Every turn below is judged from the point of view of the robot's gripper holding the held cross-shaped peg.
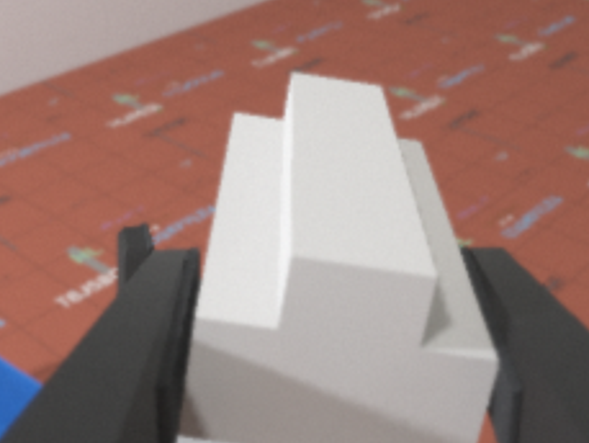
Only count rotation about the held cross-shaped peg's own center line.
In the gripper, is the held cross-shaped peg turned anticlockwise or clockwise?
clockwise

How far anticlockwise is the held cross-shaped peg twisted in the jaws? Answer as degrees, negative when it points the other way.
-10
